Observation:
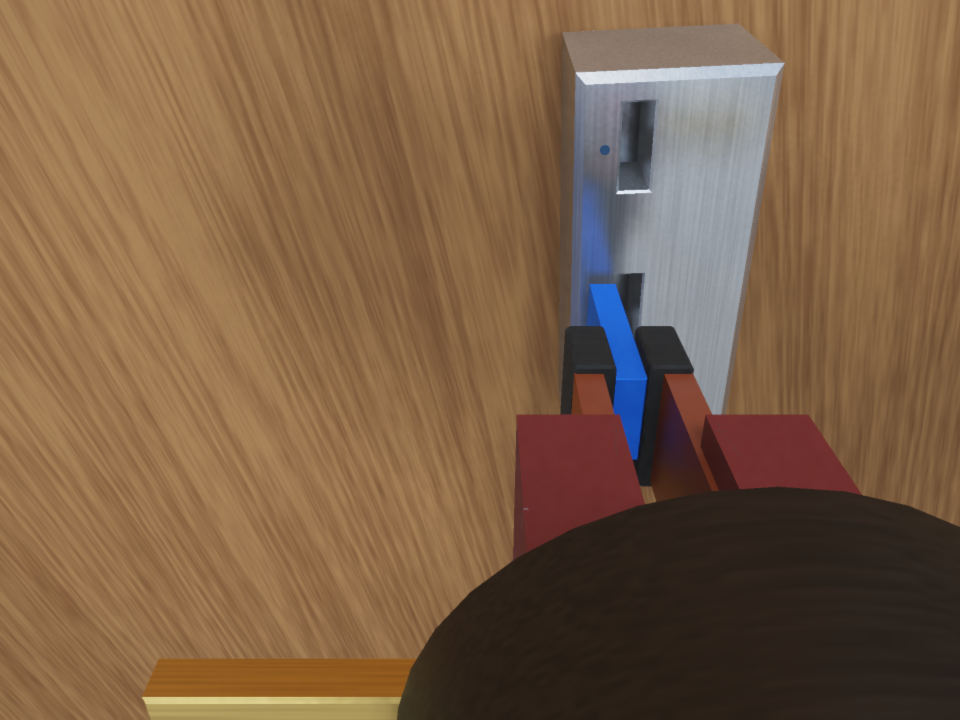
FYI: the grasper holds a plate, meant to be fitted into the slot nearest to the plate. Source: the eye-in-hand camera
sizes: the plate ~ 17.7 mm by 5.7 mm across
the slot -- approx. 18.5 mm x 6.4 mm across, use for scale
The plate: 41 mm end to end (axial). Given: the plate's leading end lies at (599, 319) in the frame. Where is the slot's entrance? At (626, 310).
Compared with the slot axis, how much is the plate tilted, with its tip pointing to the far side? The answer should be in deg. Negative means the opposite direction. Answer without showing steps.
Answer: 5
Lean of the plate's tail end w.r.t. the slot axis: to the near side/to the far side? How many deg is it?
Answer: Near side, 5°
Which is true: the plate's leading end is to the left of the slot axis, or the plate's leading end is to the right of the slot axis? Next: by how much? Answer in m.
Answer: Left, 0.006 m
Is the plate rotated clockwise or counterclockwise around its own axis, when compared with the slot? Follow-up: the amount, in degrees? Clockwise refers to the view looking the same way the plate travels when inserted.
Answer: Clockwise, 3°
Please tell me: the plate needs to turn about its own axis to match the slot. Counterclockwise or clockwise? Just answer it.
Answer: Counterclockwise
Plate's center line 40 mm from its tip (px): (625, 417)
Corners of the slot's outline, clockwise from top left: (614, 275), (642, 274), (637, 343), (610, 344)
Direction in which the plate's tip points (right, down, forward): [0.01, -0.49, 0.87]
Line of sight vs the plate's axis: 28°
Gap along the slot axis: 0.003 m
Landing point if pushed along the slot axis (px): (597, 312)
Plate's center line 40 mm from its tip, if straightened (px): (624, 433)
